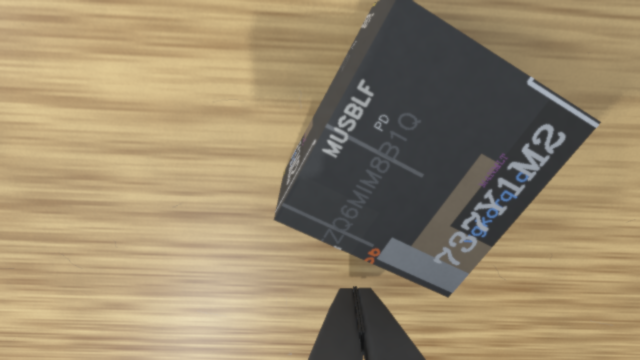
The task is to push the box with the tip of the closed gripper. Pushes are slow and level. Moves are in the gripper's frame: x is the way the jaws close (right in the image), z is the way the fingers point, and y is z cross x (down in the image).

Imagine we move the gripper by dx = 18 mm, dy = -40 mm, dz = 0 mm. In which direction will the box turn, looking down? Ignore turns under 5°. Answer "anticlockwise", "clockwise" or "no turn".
anticlockwise

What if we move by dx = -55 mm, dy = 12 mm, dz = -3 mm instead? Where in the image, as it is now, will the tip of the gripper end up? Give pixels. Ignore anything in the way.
[215, 331]
